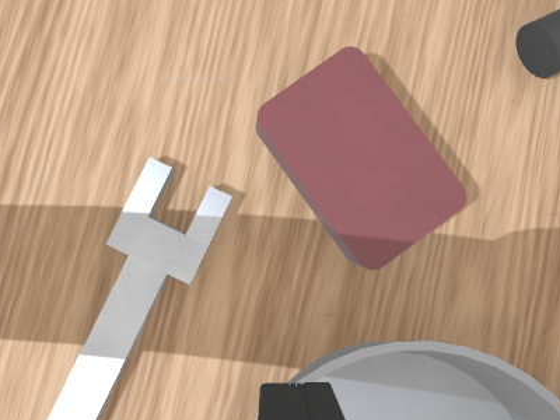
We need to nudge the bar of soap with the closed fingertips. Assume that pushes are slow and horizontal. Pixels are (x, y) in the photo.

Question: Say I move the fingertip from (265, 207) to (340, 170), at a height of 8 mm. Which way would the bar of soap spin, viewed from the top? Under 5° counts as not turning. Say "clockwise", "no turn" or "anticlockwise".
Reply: no turn
